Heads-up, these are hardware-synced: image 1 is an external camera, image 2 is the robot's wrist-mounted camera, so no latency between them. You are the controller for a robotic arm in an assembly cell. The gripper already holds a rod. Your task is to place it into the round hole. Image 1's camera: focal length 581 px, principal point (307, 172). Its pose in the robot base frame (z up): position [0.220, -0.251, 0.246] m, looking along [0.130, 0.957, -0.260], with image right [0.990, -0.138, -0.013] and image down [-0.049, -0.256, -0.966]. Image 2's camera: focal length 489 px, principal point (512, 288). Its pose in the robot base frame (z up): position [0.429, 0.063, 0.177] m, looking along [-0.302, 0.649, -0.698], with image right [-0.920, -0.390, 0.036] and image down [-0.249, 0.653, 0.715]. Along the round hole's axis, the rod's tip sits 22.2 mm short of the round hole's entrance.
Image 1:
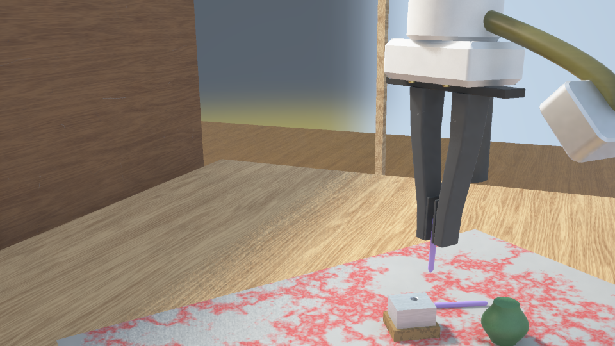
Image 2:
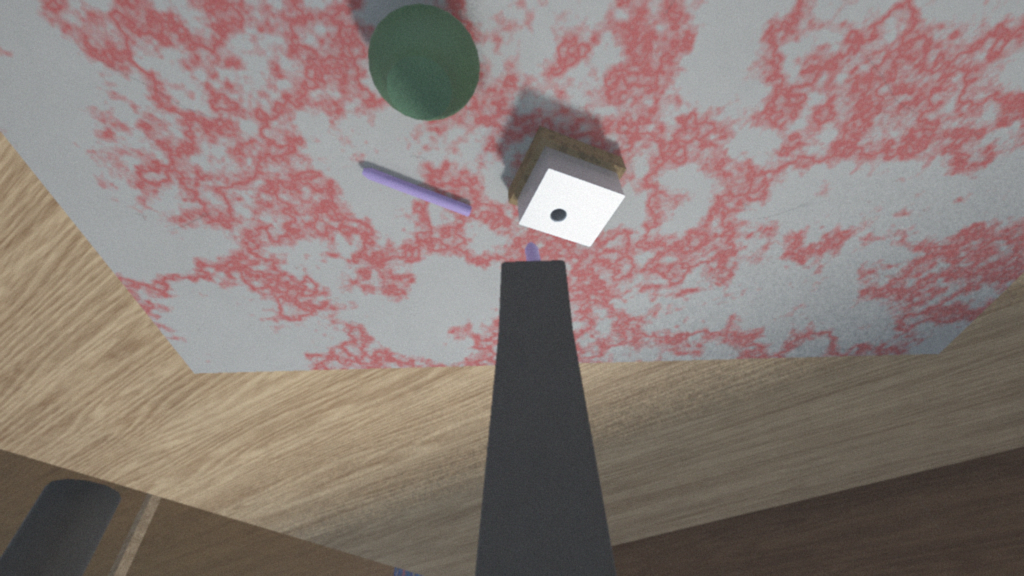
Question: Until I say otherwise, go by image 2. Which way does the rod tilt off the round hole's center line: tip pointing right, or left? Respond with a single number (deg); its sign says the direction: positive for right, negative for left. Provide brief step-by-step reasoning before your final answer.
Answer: Tip at (530, 245)
10 mm back along its center line: (534, 261)
If it were straight, that would be at (532, 264)
The difference has a component of 1.9 px right
At about 2.99 px/mm, that's 1.9 / 2.99 = 0.6 mm
Its back end leans asin(0.6 / 10) = 3° that way, so its tip points left
So: -3
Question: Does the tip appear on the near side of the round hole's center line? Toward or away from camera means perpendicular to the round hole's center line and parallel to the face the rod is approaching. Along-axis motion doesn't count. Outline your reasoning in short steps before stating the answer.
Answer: Image 2: tip at (530, 245), round hole at (558, 215)
Image 1: tip at (430, 271), round hole at (414, 298)
Let g be the gap along the axis, d the offset away from image 2's camera, and s the offset to the right in image 2
s ≈ -11.5 mm
In image 2 it looks 8.4 mm out along the axis: 0.61 g + 0.79 d + 0.04 s = 8.4
In image 1 it looks 22.1 mm out along the axis: 0.89 g + 0.29 d - 0.35 s = 22.1
Solving: g = 22.3 mm, d = -6.0 mm
So: yes
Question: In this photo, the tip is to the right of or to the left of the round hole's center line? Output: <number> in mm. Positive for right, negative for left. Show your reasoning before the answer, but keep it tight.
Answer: Tip at (530, 245), round hole at (558, 215)
Gap along the axis ≈ 22.2 mm
Pushed straight in, it lands at (527, 207)
Its miss has a component of 30.1 px left
Scale that way ≈ 2.61 px/mm
Offset = 30.1 / 2.61 = 11.5 mm
So: -11.5
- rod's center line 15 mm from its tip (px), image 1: (432, 255)
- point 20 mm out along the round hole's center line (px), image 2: (564, 249)
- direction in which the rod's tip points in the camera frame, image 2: [-0.08, -0.62, 0.78]
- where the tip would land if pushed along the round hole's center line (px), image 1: (429, 296)
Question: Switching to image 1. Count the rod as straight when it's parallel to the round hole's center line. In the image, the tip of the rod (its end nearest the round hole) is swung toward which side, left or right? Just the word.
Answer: left
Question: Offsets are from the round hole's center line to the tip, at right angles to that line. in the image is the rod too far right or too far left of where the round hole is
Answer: too far right
